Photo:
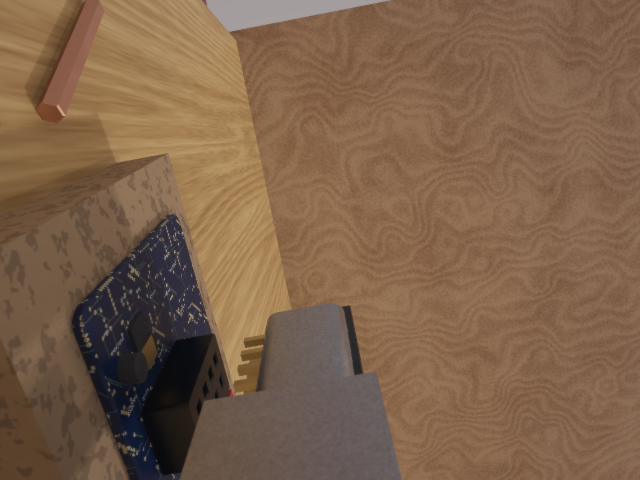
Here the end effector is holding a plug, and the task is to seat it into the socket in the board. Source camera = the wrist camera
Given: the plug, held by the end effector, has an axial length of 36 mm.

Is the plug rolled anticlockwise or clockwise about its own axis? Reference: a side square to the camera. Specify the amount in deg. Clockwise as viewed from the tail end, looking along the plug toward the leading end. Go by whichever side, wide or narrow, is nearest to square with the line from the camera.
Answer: 32° anticlockwise

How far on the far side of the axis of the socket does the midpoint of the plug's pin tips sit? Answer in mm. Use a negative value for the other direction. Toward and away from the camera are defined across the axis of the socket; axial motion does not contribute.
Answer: 6

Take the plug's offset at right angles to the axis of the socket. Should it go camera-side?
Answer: Yes.

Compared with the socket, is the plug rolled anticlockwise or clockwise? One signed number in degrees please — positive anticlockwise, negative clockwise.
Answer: 0

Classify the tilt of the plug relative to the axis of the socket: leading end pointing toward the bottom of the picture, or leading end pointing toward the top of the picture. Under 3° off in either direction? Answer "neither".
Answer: neither
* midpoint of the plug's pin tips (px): (243, 374)
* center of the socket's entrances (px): (211, 394)
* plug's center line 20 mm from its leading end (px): (306, 363)
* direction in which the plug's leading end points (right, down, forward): [-0.98, 0.18, 0.03]
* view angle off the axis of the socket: 73°
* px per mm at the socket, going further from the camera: 1.0
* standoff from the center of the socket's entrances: 8 mm
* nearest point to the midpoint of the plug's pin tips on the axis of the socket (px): (240, 389)
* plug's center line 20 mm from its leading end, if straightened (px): (307, 363)
